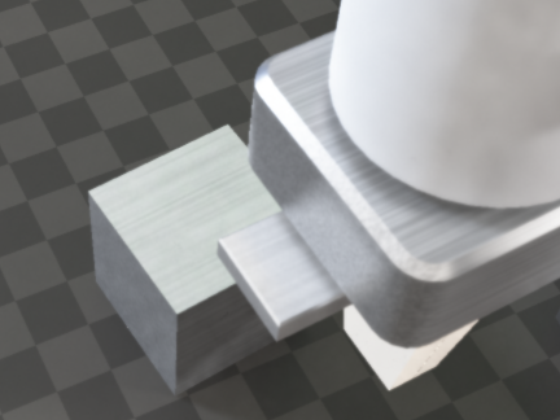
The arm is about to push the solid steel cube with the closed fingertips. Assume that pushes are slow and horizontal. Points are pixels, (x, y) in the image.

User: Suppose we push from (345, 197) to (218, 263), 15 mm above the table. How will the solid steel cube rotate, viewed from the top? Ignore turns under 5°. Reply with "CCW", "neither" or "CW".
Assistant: neither
